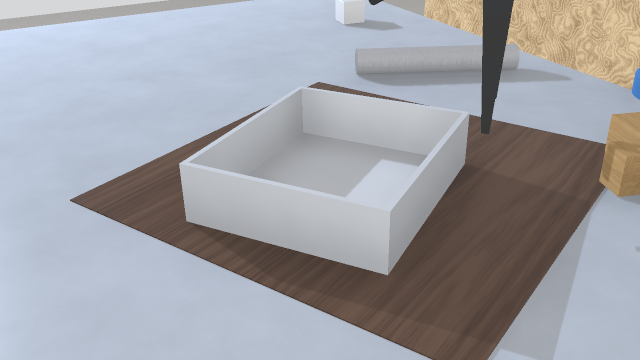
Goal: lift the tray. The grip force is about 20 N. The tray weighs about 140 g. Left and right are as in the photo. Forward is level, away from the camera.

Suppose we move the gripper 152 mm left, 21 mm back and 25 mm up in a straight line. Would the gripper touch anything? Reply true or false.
false
